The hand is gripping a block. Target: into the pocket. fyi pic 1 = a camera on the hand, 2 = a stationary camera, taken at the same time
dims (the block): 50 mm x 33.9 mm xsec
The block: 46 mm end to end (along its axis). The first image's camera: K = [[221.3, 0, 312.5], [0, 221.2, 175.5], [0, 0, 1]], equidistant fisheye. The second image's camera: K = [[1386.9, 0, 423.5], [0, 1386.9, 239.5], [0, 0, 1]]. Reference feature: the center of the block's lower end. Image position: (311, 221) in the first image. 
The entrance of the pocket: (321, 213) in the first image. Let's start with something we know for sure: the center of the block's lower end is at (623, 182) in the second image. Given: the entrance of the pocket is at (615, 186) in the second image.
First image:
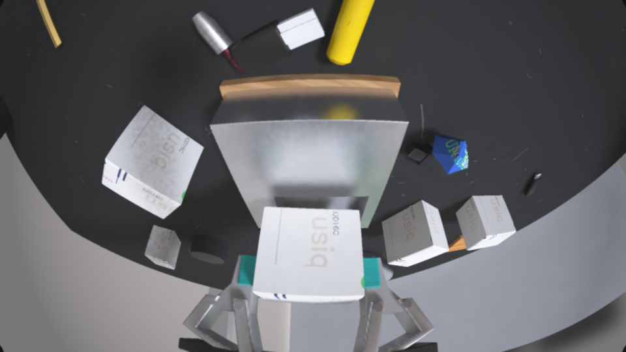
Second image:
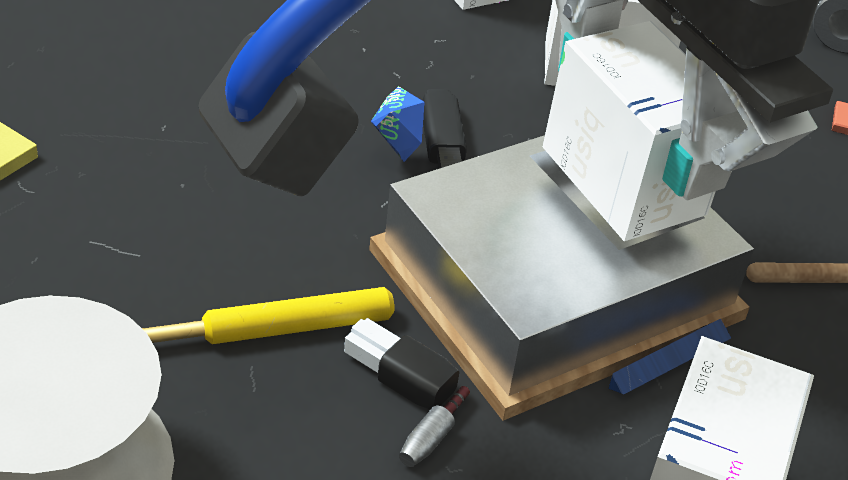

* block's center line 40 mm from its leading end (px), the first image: (308, 289)
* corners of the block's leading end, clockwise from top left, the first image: (266, 206), (356, 209), (347, 233), (274, 230)
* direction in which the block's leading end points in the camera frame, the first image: [0.03, -0.79, 0.61]
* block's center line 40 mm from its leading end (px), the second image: (649, 88)
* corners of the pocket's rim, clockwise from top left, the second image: (529, 155), (612, 128), (705, 218), (618, 250)
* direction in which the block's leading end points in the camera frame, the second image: [-0.11, 0.72, 0.69]
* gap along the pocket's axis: 7.6 mm
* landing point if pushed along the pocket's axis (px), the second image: (618, 199)
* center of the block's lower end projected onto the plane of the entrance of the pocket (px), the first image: (311, 210)
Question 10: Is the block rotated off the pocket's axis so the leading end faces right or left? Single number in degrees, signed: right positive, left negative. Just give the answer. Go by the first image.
1
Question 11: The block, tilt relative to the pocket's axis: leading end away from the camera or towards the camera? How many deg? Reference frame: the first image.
0 degrees
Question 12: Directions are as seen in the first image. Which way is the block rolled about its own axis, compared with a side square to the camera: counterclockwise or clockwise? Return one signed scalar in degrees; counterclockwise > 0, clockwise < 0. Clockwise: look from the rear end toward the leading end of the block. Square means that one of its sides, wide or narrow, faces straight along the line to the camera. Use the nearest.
0
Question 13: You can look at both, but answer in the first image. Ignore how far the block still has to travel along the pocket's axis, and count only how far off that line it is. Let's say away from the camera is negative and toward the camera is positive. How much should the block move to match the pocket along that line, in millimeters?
-3.0 mm
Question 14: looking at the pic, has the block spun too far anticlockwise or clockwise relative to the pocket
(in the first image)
clockwise
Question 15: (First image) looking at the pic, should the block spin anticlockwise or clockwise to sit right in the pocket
anticlockwise
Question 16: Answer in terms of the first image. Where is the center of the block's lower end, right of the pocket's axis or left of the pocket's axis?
left
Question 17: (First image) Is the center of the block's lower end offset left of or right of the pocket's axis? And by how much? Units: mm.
left, 5.9 mm
